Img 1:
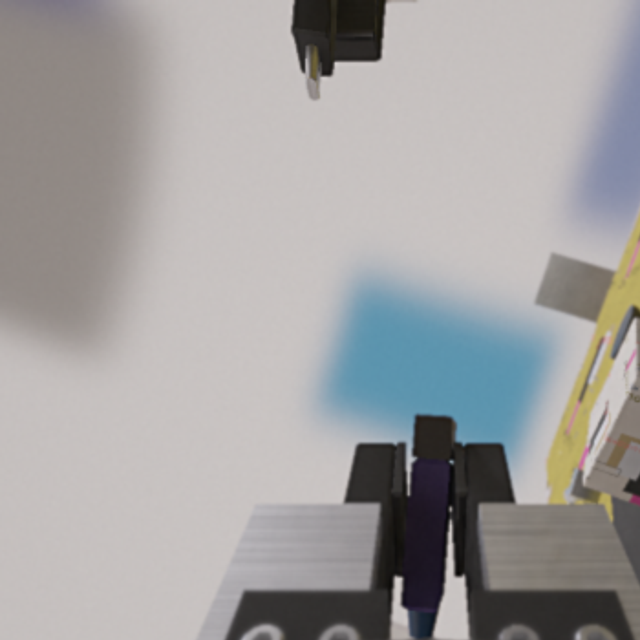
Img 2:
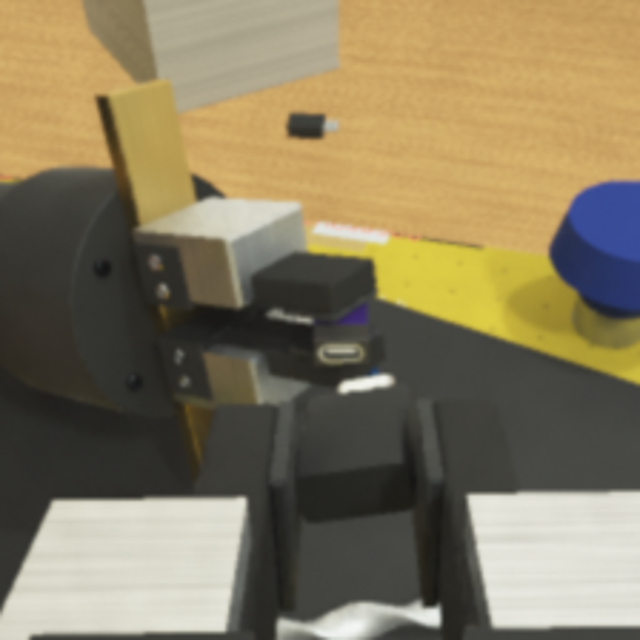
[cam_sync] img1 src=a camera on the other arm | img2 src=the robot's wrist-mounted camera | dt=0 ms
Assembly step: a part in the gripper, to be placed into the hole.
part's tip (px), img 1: (312, 89)
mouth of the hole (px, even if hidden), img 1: (437, 417)
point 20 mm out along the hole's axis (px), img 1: (444, 315)
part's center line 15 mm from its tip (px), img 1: (316, 18)
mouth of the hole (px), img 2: (341, 353)
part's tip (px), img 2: (366, 385)
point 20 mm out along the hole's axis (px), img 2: (340, 398)
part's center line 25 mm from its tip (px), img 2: (353, 491)
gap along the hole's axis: 68.8 mm
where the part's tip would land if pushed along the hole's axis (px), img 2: (360, 220)
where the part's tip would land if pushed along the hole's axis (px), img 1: (284, 409)

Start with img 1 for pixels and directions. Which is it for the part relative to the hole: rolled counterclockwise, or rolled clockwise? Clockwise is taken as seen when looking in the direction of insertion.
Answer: counterclockwise

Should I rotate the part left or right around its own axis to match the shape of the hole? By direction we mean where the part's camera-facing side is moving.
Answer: left

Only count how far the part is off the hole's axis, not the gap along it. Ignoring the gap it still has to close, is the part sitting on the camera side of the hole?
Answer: No

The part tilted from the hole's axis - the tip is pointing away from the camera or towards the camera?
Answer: away

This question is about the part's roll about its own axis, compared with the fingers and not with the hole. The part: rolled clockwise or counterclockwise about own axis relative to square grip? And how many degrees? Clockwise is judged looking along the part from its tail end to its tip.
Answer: counterclockwise, 12°

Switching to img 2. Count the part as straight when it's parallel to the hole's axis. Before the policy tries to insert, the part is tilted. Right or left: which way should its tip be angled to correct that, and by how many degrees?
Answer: Left, 5 degrees

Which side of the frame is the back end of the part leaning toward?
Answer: Left
